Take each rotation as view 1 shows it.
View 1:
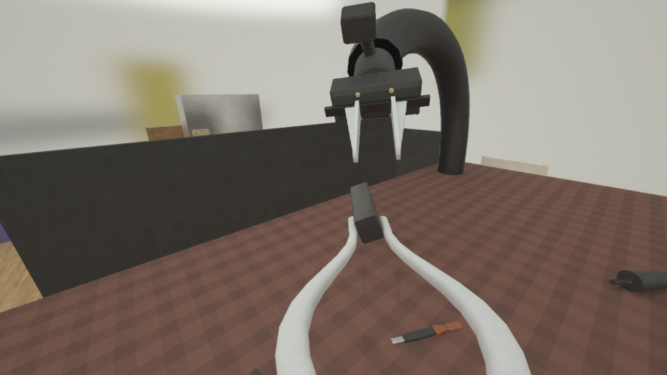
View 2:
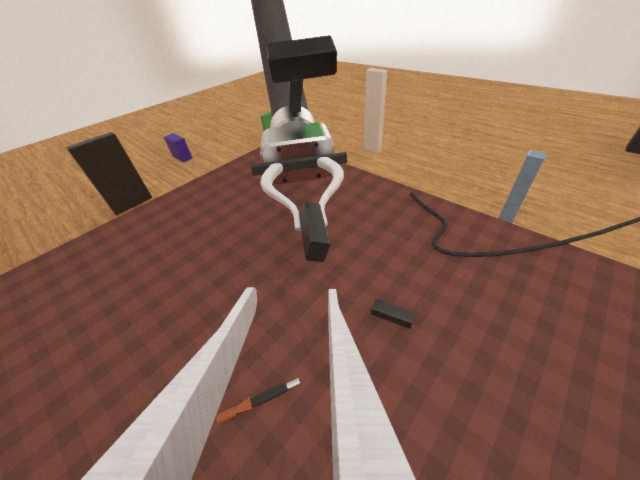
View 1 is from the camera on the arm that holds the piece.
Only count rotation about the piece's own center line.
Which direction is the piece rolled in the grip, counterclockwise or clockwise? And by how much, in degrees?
counterclockwise, 20.7°
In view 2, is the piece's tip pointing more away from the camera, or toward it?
toward
